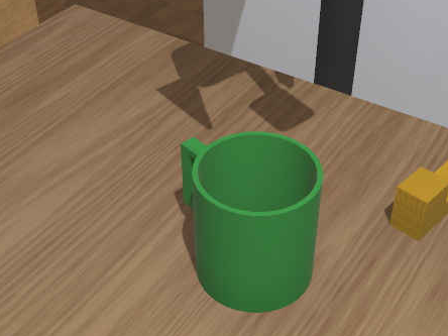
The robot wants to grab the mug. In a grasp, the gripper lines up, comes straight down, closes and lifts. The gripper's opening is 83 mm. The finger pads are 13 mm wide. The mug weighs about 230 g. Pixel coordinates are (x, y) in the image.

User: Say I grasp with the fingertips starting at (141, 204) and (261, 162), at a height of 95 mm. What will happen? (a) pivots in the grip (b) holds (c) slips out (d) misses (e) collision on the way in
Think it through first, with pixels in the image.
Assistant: Way in: clear.
Between the pads: nothing. They close 6 mm short of it.
Answer: d
